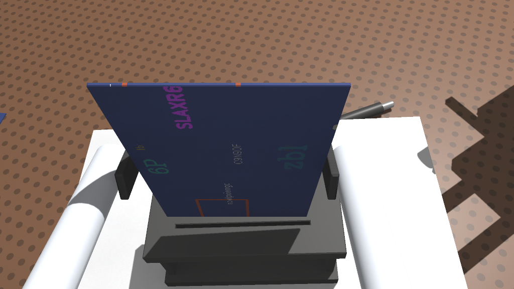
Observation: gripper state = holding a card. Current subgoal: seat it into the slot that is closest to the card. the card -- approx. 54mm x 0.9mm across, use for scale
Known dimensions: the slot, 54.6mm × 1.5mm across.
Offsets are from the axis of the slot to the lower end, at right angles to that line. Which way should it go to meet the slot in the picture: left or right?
Right
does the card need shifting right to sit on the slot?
yes
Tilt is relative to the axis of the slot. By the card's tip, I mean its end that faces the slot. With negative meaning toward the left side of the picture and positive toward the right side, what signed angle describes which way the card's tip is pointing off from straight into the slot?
-2°
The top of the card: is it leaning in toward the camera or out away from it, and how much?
In toward the camera, 7 degrees
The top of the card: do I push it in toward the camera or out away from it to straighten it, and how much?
Out away from the camera, 7 degrees
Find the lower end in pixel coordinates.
[236, 215]
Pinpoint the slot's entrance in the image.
[241, 224]
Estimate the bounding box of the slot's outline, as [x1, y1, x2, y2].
[176, 220, 308, 228]
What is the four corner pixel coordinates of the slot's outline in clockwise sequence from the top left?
[177, 224], [307, 220], [308, 224], [176, 228]
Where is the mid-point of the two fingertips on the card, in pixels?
[230, 155]
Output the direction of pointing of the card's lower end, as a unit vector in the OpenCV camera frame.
[0.00, 0.47, 0.88]
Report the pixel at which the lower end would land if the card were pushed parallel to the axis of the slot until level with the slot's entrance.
[239, 223]
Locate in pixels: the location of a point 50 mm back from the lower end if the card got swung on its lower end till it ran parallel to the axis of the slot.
[217, 143]
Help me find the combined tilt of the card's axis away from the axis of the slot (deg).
8°
